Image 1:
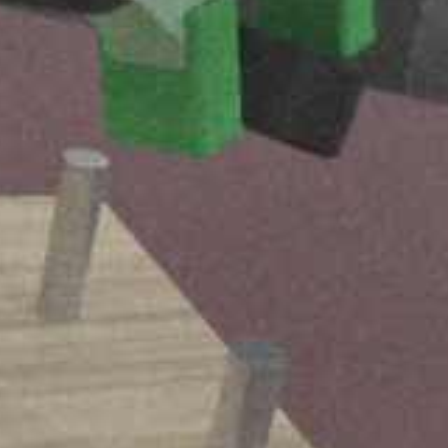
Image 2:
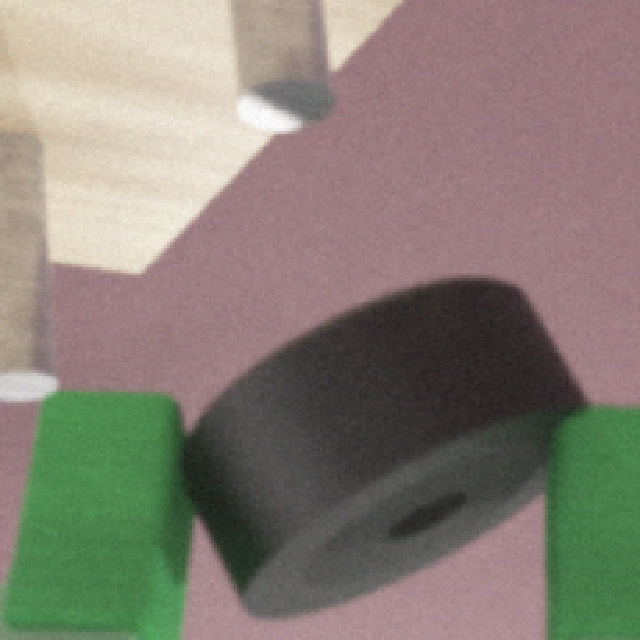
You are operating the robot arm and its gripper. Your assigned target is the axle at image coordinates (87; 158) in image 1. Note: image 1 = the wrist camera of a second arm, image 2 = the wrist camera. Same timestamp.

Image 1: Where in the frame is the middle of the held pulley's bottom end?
(232, 119)

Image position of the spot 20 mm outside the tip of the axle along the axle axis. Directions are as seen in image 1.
(115, 11)

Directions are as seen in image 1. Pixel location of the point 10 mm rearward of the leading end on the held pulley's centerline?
(263, 43)

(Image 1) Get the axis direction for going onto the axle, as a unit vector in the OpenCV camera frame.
[-0.20, 0.95, 0.23]

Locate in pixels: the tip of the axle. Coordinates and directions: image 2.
(287, 104)

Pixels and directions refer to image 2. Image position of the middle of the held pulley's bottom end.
(353, 383)

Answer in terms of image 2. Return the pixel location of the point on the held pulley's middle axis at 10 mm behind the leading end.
(420, 505)

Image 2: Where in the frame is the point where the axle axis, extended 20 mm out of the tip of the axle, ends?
(321, 405)

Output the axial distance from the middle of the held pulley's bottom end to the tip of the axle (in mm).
12 mm

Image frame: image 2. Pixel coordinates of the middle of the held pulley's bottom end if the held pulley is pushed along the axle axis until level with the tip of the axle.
(335, 233)

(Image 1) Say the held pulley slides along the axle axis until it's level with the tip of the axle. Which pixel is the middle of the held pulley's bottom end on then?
(214, 206)

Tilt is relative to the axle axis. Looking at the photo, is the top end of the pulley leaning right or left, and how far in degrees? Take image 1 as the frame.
Right, 10°

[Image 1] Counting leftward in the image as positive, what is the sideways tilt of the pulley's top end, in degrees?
-10°

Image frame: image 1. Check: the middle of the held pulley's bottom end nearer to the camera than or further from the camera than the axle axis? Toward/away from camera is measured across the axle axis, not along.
nearer

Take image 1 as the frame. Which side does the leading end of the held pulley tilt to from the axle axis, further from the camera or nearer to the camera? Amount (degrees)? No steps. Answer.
nearer, 17°

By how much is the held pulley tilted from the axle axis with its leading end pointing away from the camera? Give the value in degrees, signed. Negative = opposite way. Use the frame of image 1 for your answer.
-17

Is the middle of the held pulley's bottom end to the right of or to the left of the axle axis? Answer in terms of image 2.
right

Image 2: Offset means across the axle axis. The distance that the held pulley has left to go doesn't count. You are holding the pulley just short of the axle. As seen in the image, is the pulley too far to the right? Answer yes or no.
Yes
